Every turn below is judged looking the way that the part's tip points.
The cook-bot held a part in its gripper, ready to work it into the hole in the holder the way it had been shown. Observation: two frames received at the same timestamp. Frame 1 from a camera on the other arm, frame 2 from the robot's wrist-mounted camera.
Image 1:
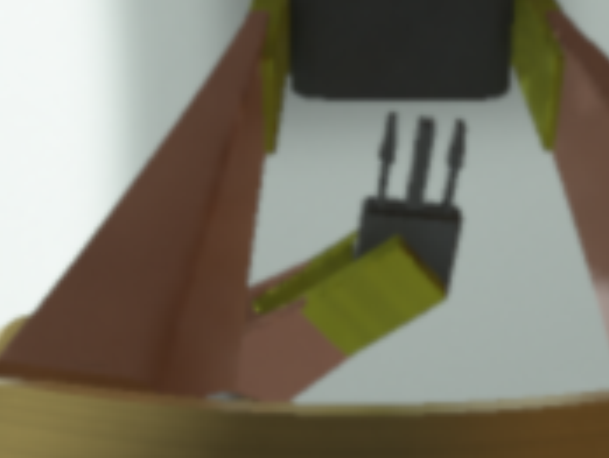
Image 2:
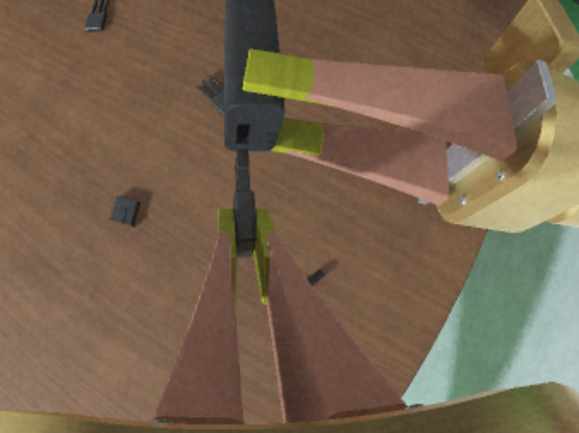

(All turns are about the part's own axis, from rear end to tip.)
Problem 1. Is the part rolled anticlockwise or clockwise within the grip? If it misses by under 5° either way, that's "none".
none
